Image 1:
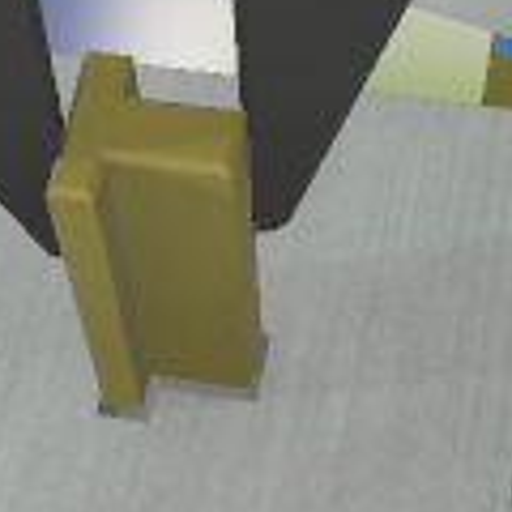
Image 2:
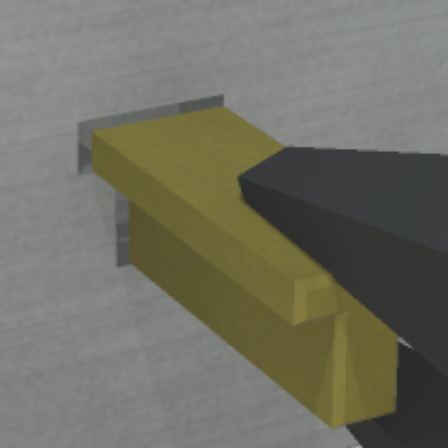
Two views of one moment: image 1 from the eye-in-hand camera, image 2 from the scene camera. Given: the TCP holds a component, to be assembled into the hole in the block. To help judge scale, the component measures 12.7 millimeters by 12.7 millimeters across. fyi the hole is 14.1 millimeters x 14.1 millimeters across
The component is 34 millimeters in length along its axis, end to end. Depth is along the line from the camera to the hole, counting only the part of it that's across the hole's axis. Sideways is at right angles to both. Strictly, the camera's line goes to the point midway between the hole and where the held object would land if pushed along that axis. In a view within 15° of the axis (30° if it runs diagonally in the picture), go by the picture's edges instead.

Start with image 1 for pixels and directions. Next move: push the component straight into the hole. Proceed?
Yes. It's lined up and straight, so push it straight in.
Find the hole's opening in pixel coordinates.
(187, 357)
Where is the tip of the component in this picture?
(187, 355)
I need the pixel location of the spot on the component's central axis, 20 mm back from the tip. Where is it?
(168, 234)
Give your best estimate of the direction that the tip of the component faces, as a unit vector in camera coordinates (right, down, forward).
[0.06, 0.38, 0.92]
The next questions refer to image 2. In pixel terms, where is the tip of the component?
(154, 184)
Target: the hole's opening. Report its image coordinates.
(152, 184)
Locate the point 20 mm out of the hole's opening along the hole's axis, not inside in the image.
(271, 273)
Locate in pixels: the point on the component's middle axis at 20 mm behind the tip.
(274, 274)
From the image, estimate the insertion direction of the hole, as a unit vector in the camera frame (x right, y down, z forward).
[-0.44, -0.25, 0.86]
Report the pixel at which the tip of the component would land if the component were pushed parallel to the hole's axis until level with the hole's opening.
(153, 184)
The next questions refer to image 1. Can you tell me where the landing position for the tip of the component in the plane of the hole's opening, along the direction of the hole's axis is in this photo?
(188, 356)
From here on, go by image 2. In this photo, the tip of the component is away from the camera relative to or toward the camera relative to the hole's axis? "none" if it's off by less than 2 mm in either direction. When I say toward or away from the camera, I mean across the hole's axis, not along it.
none
